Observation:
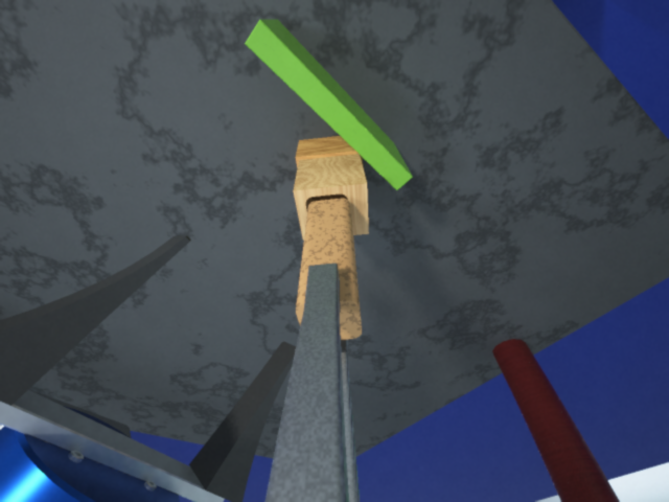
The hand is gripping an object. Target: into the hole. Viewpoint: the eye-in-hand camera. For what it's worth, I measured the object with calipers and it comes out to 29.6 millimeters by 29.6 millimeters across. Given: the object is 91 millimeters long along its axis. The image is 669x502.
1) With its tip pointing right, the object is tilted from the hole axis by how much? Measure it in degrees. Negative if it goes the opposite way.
1

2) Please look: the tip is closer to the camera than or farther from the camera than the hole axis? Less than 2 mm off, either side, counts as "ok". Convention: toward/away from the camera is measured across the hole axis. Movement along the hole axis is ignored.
ok

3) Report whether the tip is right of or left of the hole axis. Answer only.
Right

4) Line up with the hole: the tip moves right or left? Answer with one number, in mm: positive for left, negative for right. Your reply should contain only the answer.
1.8

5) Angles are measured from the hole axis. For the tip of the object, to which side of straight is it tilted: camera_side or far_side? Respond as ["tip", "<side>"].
["tip", "camera_side"]

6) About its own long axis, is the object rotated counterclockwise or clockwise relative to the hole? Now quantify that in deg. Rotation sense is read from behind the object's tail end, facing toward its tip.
Counterclockwise, 1°
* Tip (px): (330, 217)
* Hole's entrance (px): (328, 213)
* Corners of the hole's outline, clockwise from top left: (304, 197), (347, 193), (350, 229), (310, 233)
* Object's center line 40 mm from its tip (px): (330, 253)
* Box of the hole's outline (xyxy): [304, 193, 350, 233]
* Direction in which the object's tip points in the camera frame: [0.00, -0.64, 0.77]
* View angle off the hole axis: 30°
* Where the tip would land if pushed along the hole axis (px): (330, 214)
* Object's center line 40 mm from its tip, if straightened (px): (331, 252)
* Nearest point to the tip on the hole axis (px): (328, 216)
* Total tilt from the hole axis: 2°
